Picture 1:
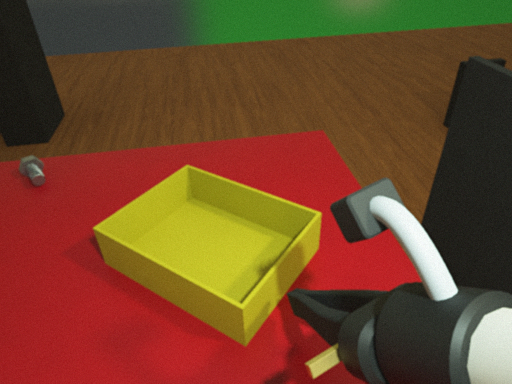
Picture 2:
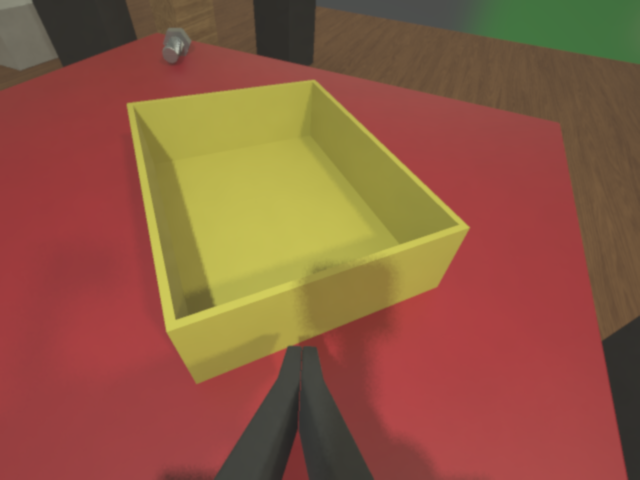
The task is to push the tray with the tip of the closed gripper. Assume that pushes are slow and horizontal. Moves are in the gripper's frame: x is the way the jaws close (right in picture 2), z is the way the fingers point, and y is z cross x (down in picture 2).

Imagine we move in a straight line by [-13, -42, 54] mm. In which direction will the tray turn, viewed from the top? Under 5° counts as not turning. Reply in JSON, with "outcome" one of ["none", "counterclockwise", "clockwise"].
{"outcome": "none"}
